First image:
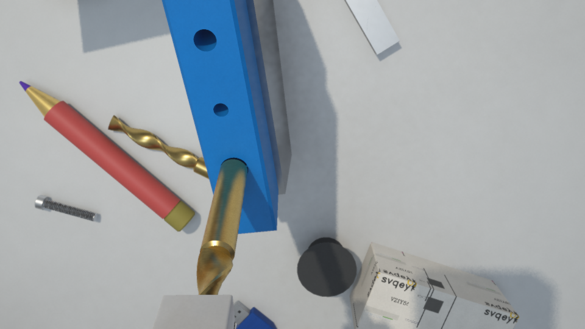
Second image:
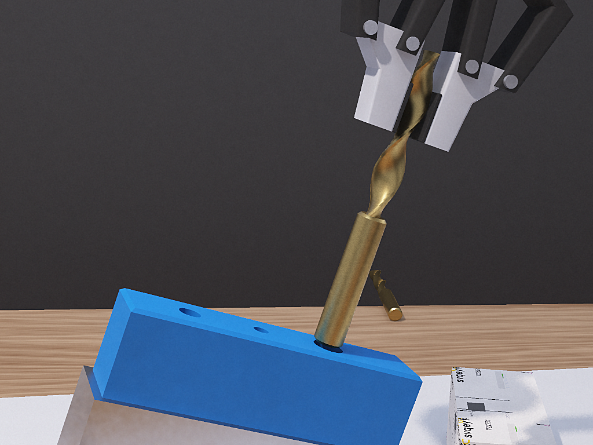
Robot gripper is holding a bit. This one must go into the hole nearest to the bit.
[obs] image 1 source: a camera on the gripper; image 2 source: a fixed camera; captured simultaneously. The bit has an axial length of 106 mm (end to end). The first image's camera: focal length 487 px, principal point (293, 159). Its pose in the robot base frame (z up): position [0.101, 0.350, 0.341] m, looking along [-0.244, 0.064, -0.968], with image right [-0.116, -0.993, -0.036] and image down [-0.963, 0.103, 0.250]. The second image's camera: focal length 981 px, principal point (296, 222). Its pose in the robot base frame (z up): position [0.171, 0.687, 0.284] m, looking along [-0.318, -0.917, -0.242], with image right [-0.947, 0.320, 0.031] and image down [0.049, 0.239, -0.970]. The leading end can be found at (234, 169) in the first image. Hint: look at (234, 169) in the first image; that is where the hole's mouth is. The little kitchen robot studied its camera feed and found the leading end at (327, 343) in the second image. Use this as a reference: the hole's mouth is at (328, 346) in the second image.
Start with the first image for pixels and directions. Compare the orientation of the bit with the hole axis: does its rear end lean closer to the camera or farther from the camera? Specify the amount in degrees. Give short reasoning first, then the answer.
Leading end at (234, 169)
50 mm back along its center line: (215, 261)
If it were straight, that would be at (217, 262)
The difference has a component of 0.8 px closer to the camera
At about 2.38 px/mm, that's 0.8 / 2.38 = 0.3 mm
Its rear end leans asin(0.3 / 50) = 0° that way
=> 0 degrees
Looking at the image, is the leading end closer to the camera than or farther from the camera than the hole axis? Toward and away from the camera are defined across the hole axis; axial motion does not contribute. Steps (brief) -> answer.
The first image: leading end at (234, 169), hole at (234, 169)
The second image: leading end at (327, 343), hole at (328, 346)
Let g be the gap along the axis, d the offset away from the first image's camera, and s the offset to the right in the first image
s ≈ -0.1 mm
In the first image it looks 0.0 mm out along the axis: 0.57 g + 0.82 d = 0.0
In the second image it looks 1.0 mm out along the axis: 0.97 g + 0.03 d + 0.23 s = 1.0
Solving: g = 1.1 mm, d = -0.7 mm
=> closer
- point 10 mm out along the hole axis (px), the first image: (231, 184)
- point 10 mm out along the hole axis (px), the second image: (337, 320)
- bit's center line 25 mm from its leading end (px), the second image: (351, 277)
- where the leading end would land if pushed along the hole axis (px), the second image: (326, 346)
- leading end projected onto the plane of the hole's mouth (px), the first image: (234, 167)
